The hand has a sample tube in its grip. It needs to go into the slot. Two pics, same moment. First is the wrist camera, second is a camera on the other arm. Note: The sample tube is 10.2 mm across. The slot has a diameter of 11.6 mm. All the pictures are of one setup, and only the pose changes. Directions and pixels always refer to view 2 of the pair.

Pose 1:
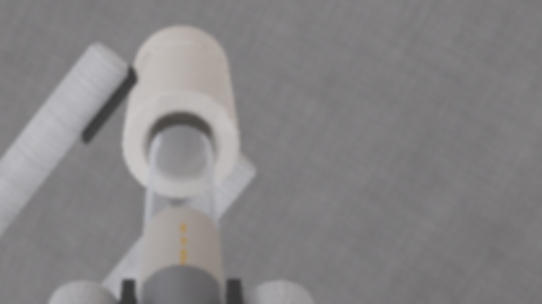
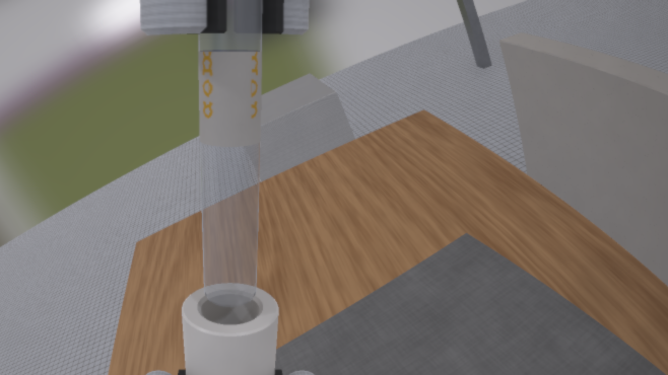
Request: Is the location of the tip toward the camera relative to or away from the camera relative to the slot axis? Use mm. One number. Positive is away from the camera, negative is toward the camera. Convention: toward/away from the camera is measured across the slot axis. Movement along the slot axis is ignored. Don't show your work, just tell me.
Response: 0

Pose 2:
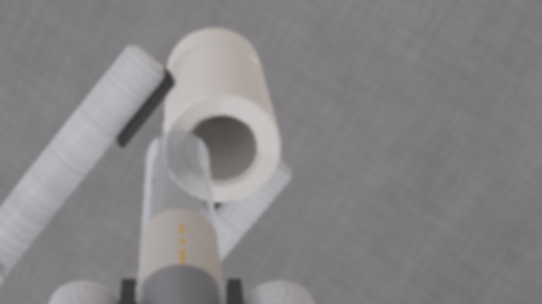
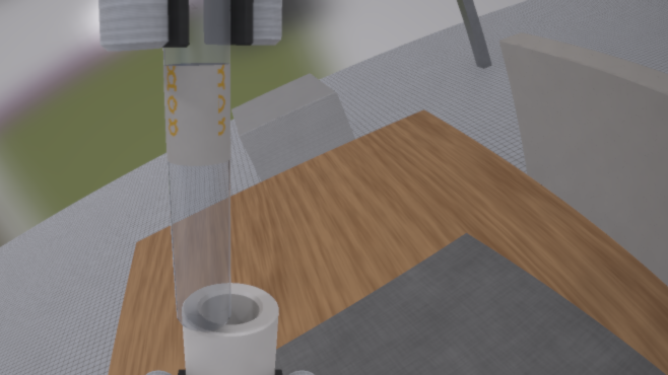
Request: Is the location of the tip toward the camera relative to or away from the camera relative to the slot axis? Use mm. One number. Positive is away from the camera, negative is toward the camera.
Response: -5

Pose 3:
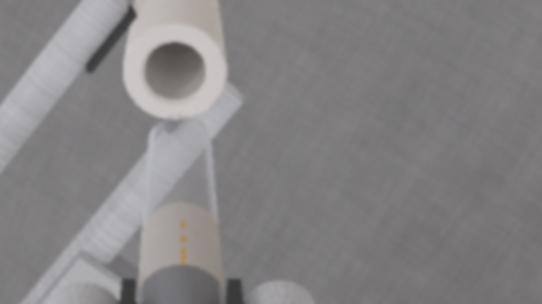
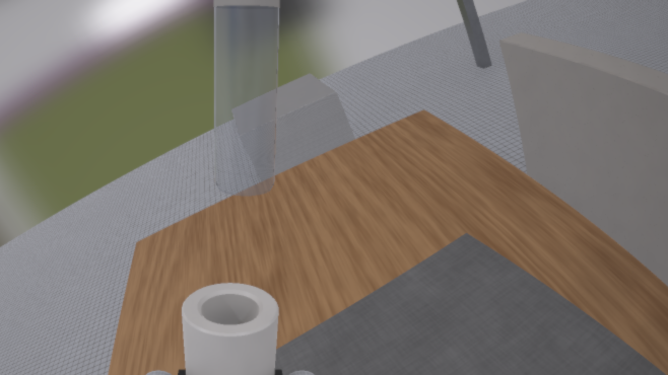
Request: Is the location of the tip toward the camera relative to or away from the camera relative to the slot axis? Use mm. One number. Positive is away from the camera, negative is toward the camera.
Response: -2
